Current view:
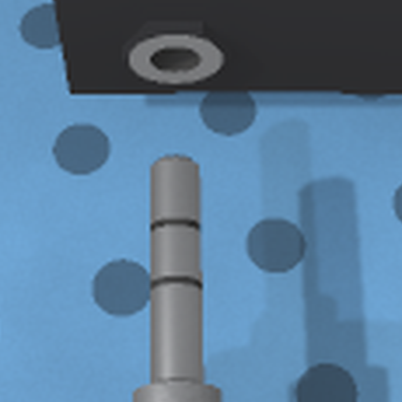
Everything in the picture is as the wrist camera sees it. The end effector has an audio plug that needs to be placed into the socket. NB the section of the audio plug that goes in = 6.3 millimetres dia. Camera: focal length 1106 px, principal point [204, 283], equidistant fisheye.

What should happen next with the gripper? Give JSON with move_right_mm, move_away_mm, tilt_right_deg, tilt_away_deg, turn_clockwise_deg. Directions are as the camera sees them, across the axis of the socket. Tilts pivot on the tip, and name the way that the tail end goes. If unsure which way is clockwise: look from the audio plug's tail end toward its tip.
{"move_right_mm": 0.2, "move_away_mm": 0.0, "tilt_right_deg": 0, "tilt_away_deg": 0, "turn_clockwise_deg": 0}

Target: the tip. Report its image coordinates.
[174, 162]

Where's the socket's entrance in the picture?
[175, 59]

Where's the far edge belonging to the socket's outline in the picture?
[175, 72]

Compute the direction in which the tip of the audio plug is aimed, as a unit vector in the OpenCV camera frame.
[-0.02, -0.94, 0.34]

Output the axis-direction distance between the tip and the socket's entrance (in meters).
0.0152 m

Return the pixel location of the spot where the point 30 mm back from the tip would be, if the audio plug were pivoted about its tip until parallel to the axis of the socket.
[177, 392]

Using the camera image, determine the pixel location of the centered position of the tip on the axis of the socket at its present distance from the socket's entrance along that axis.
[176, 162]

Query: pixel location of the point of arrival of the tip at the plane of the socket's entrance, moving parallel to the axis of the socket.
[174, 59]
